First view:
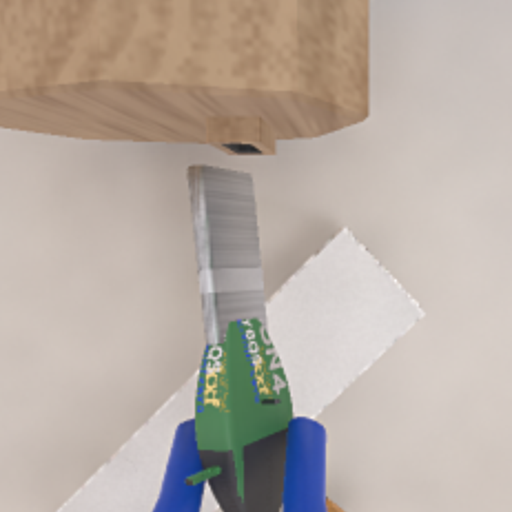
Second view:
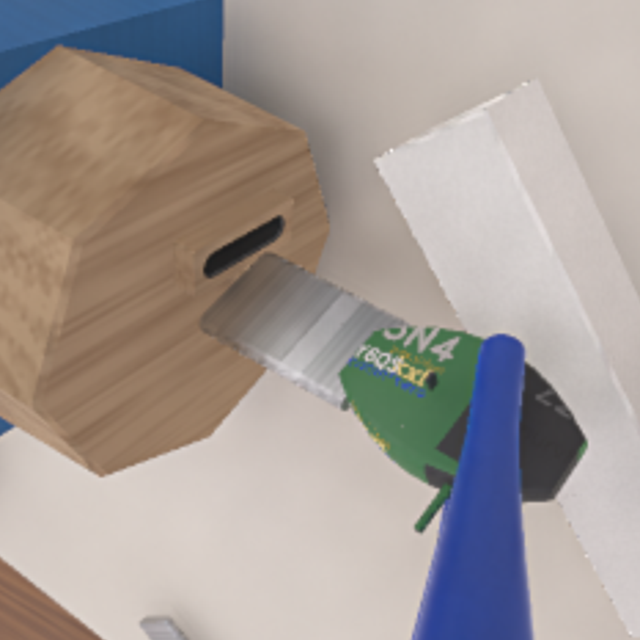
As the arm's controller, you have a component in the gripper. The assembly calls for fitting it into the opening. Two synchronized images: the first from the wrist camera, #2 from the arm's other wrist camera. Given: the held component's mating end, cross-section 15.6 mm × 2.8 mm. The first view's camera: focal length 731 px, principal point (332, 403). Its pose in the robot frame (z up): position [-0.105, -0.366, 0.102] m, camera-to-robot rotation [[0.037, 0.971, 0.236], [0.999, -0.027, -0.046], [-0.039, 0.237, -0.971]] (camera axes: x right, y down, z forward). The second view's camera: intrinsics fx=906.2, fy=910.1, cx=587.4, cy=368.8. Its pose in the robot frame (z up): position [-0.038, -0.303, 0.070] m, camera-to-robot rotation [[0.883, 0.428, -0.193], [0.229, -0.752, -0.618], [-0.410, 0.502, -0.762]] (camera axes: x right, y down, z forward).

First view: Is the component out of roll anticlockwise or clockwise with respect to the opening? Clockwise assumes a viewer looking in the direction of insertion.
Anticlockwise
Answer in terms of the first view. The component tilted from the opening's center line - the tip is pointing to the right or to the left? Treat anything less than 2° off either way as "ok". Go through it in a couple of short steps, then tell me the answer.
Tip at (221, 170)
50 mm back along its center line: (254, 486)
If it were straight, that would be at (232, 479)
The difference has a component of 21.0 px to the right
At about 6.05 px/mm, that's 21.0 / 6.05 = 3.5 mm
Its back end leans asin(3.5 / 50) = 4° that way, so its tip points to the left
Final answer: Left
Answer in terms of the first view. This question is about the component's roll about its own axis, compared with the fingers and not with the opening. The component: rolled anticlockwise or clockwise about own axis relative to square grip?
Anticlockwise
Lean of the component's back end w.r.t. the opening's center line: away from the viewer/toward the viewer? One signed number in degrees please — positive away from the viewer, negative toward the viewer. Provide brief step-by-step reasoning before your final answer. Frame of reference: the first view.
If it were straight, the component would be seen about 86° from end-on
It's seen about 81° from end-on
Its back end leans 86 - 81 = 5° toward the viewer, so its tip points away from the viewer
Final answer: -5
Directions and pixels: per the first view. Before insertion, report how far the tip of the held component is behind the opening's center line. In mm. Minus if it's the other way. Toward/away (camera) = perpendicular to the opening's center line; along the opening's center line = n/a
-5.9
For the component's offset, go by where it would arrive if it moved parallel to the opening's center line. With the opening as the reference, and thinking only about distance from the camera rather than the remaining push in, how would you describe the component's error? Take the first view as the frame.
Closer to the camera than the target
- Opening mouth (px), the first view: (243, 149)
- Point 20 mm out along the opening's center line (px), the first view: (247, 275)
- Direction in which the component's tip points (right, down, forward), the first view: [-0.08, -0.98, -0.16]
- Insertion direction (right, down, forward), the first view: [0.00, -0.97, -0.24]
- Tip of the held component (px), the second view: (235, 290)
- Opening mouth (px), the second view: (246, 246)
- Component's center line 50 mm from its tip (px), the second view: (526, 446)
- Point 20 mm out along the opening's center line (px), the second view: (357, 305)
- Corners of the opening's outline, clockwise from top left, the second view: (206, 258), (283, 215), (281, 235), (206, 279)
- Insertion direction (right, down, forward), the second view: [-0.87, -0.45, 0.17]
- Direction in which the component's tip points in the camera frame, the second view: [-0.86, -0.43, 0.28]
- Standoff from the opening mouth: 3.7 mm
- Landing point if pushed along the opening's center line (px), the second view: (214, 278)
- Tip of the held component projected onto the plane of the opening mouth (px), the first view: (220, 145)
